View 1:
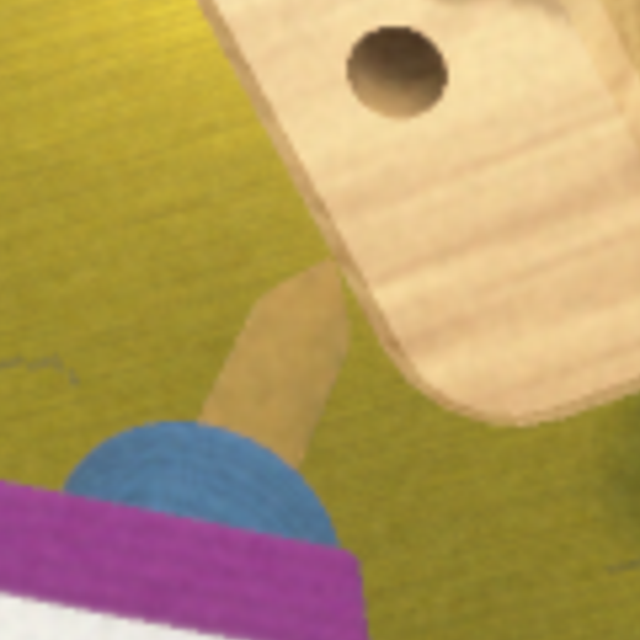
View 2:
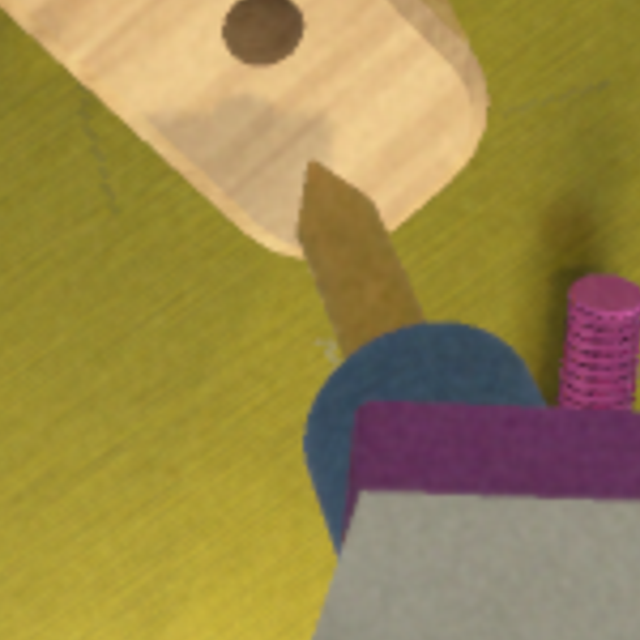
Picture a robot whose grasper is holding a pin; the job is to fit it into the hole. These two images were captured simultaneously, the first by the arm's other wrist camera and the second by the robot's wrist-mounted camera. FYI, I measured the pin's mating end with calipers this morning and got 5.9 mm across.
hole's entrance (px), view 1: [396, 72]
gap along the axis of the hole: 26 mm

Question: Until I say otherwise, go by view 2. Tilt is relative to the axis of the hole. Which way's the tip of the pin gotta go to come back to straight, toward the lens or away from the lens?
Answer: Away

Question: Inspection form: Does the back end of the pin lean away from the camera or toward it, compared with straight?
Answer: The back end leans 1.9° away from the camera.
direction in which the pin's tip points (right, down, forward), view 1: [0.25, -0.26, 0.93]
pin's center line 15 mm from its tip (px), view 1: [276, 382]
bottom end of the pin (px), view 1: [330, 265]

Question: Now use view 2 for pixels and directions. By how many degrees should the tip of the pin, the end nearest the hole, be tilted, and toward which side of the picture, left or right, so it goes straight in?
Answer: 2.5° to the right

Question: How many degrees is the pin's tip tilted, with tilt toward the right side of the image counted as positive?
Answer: -2.5°
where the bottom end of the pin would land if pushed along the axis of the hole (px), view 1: [389, 84]
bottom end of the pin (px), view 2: [313, 165]
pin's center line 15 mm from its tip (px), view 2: [356, 270]
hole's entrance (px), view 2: [263, 28]
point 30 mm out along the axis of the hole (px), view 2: [317, 201]
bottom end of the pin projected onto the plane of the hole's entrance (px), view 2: [266, 17]

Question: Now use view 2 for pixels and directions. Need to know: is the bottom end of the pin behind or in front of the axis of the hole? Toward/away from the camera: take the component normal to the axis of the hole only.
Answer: in front

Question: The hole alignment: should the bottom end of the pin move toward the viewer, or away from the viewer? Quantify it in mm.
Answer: 1 mm away

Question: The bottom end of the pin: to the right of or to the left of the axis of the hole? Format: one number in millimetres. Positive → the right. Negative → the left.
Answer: 0
